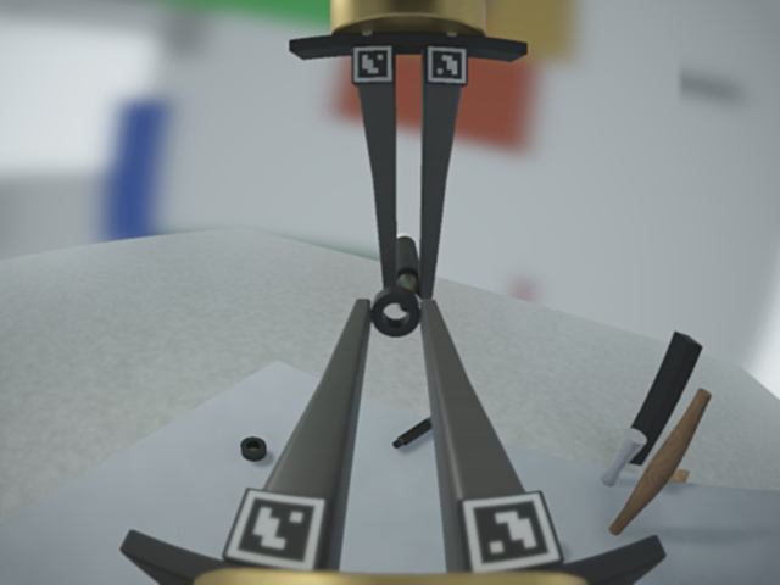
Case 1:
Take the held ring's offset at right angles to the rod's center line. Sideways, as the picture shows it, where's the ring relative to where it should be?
Too far left
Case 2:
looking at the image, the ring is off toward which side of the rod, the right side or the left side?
the left side
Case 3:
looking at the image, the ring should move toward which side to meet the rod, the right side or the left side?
the right side
